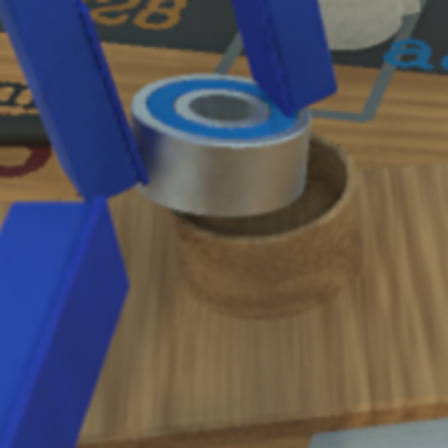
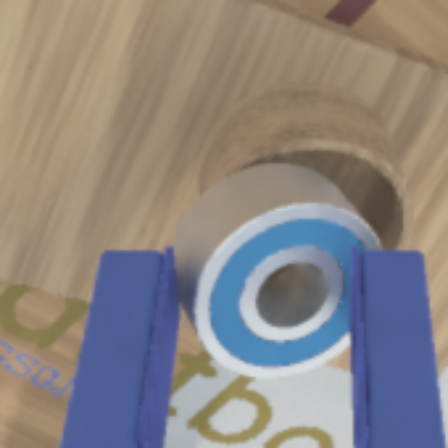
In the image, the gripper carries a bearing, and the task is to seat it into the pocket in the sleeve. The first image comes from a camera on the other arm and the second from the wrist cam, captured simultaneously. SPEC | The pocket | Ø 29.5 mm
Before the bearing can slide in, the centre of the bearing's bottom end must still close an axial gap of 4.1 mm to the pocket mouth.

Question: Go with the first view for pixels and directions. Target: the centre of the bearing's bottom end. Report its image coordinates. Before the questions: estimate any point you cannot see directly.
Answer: (217, 176)
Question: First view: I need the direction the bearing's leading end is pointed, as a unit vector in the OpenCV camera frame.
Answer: [-0.17, 0.89, 0.42]
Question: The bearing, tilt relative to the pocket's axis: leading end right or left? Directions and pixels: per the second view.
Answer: left
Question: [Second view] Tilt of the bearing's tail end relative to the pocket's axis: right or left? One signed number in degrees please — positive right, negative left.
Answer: +15
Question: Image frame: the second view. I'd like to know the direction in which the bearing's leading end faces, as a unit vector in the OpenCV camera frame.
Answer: [-0.36, -0.49, 0.79]
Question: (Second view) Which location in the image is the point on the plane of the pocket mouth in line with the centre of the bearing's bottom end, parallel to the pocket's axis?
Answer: (260, 234)
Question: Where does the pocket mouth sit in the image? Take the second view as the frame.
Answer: (309, 231)
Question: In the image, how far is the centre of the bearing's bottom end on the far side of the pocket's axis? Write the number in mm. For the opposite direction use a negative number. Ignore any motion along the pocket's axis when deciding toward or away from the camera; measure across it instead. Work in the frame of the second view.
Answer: -1.0
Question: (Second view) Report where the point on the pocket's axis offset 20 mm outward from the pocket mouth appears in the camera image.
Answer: (325, 317)
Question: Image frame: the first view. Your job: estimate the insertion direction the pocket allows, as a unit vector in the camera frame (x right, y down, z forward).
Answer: [-0.02, 0.79, 0.62]
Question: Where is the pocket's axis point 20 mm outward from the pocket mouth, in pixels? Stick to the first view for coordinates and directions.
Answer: (247, 85)
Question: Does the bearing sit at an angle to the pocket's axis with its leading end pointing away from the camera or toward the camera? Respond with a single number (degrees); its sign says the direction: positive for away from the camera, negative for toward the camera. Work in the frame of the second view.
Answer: +4
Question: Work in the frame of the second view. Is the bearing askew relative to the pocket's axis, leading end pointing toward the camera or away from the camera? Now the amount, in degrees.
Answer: away, 4°
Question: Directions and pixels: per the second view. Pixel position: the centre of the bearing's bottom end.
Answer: (263, 250)
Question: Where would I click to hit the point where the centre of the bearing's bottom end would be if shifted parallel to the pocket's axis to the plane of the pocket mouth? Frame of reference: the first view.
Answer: (221, 195)
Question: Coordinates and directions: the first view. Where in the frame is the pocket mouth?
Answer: (261, 181)
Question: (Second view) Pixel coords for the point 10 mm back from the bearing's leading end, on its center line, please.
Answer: (286, 285)
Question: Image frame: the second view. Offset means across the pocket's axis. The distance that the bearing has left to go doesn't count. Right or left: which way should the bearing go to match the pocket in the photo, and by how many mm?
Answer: Right, 7.4 mm
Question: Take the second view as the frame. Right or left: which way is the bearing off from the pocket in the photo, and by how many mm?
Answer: Left, 7.4 mm
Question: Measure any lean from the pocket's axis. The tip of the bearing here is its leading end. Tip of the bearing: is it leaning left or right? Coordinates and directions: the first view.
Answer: Left.
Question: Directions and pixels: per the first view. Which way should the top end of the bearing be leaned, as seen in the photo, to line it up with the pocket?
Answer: Left
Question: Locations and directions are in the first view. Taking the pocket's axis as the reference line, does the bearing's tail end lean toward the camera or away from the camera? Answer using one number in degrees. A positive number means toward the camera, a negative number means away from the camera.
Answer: -10
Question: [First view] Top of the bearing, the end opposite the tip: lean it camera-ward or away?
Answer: Camera-ward
